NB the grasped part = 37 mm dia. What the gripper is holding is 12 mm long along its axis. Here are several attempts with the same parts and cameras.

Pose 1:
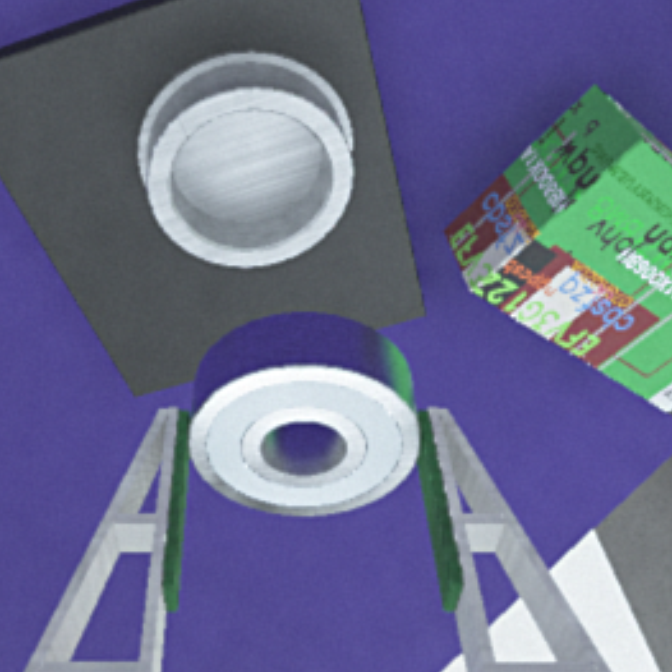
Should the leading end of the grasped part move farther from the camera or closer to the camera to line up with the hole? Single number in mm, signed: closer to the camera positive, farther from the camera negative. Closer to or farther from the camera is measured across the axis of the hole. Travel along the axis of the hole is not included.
-1.6
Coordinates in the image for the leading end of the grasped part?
(302, 393)

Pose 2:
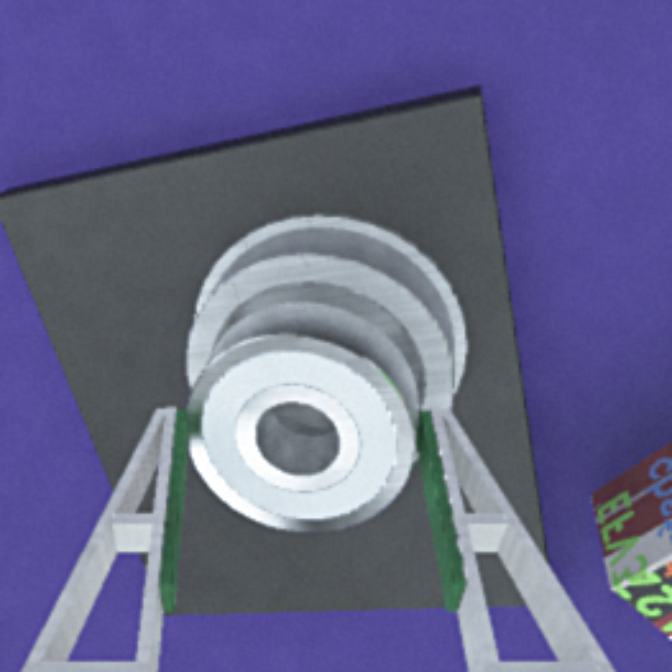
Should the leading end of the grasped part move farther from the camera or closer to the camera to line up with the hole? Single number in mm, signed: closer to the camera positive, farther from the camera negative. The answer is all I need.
0.0
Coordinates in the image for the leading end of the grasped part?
(308, 401)

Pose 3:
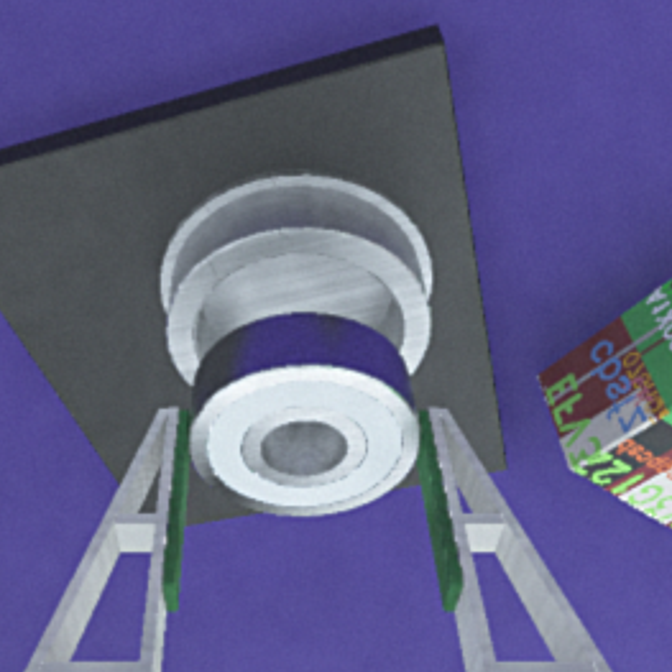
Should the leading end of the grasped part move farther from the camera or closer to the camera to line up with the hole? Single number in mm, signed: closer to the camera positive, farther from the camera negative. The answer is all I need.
0.0
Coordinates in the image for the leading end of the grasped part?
(301, 393)

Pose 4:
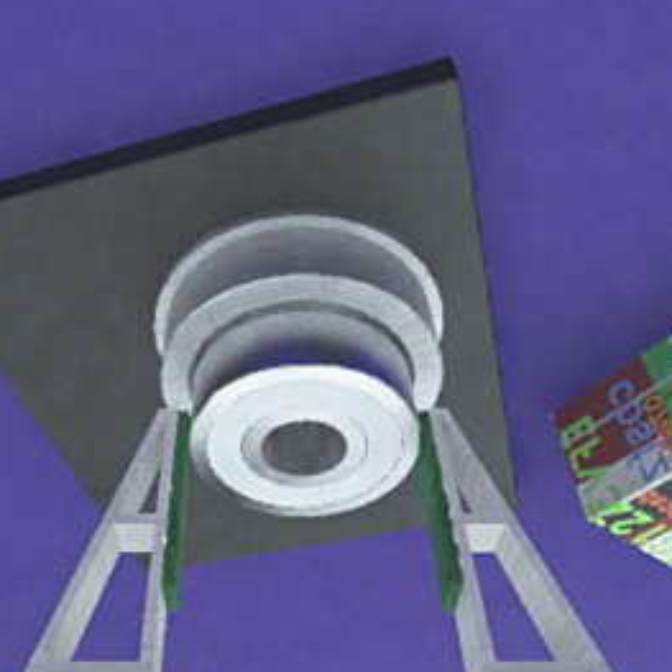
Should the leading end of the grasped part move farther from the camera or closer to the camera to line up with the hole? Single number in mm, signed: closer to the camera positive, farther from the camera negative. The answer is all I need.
+0.1
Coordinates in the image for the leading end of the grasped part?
(301, 393)

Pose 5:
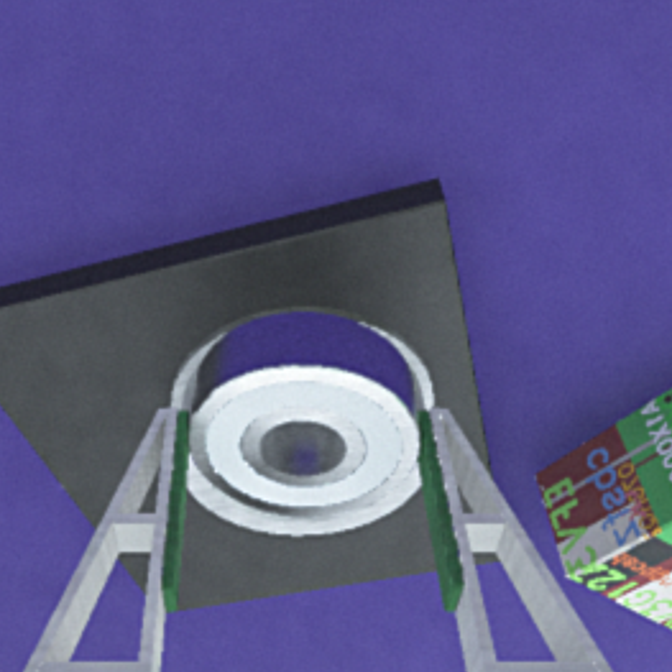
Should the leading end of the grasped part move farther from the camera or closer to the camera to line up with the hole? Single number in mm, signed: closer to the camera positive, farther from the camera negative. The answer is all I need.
-21.4
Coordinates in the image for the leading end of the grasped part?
(303, 393)

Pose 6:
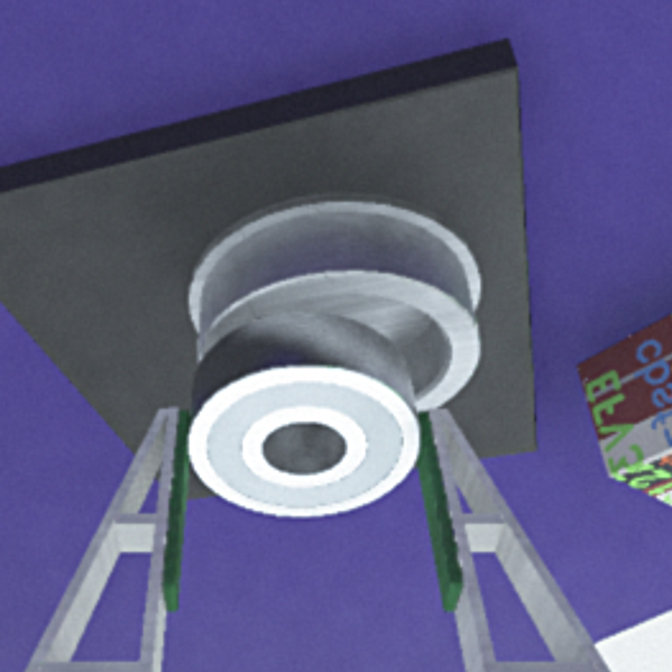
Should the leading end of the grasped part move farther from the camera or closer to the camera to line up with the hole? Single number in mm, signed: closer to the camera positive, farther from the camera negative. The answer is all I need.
+0.5
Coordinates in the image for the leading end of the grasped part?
(301, 393)

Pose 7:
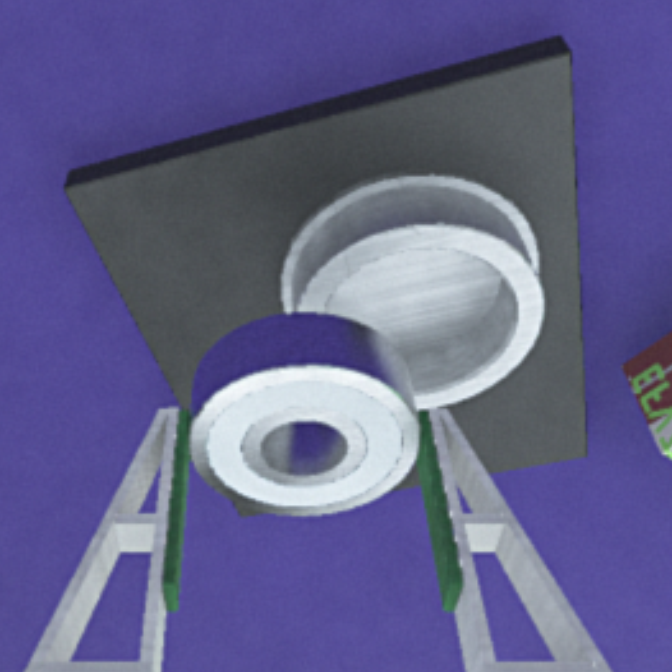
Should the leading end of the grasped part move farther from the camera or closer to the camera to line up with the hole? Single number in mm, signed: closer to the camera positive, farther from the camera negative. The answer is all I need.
-9.5
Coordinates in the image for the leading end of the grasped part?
(301, 393)

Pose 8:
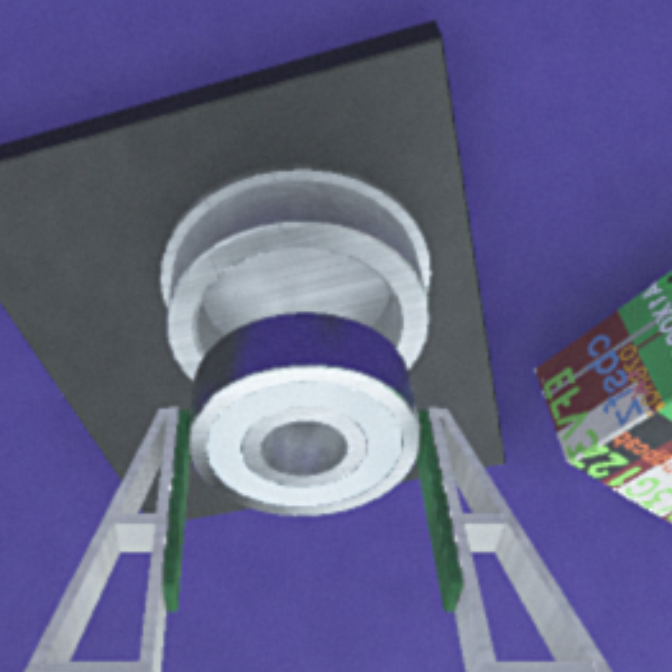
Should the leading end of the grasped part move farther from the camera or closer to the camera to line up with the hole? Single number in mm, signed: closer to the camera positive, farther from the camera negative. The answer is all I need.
-0.1
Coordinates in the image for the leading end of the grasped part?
(301, 393)
